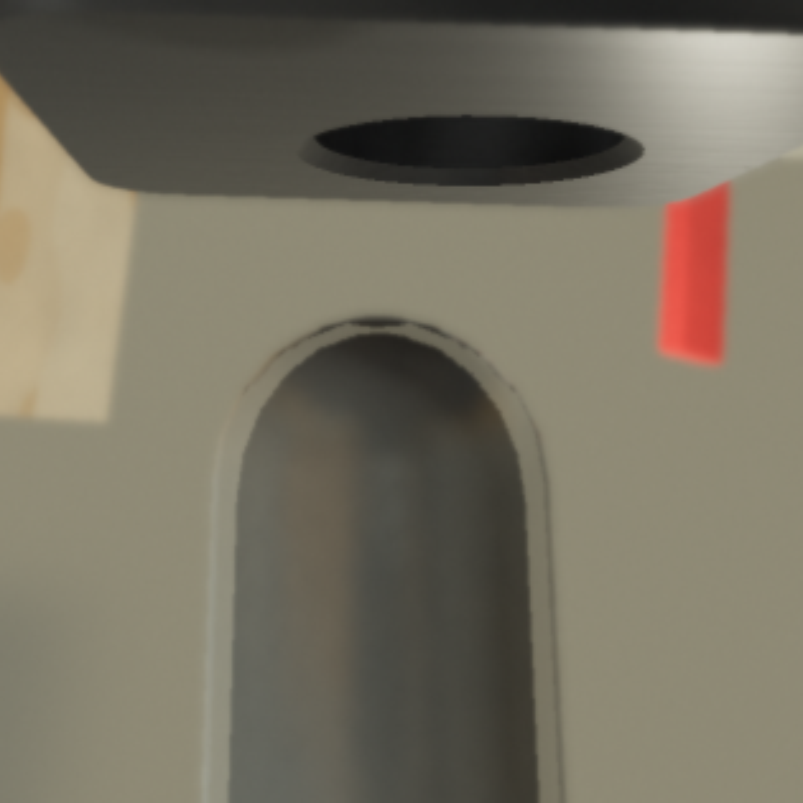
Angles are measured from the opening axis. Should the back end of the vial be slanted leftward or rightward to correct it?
It should be slanted leftward.
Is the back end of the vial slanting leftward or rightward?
It slants rightward.
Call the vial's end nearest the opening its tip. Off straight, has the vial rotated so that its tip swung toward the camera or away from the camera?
Away from the camera
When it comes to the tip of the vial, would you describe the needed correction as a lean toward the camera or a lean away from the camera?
Toward
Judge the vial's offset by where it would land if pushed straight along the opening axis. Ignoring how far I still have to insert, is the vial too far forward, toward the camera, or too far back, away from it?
It's too far forward.
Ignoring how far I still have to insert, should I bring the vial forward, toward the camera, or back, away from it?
I should bring it back.
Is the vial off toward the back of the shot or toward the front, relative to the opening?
Toward the front
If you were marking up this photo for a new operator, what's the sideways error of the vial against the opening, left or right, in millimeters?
Left, 4.3 mm
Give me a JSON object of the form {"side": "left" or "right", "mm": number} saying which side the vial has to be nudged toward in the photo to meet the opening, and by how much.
{"side": "right", "mm": 4.3}
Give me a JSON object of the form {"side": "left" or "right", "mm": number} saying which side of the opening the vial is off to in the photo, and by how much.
{"side": "left", "mm": 4.3}
